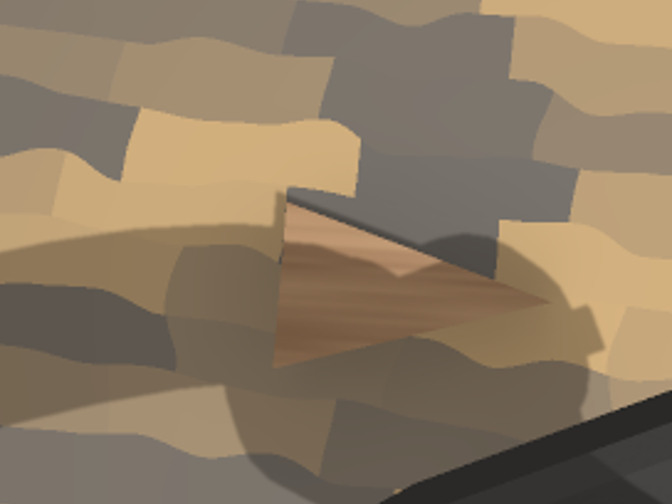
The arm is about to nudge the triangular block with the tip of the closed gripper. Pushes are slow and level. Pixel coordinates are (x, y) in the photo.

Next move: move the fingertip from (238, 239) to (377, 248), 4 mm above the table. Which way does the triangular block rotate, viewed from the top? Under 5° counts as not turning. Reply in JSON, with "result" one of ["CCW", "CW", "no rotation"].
{"result": "CW"}
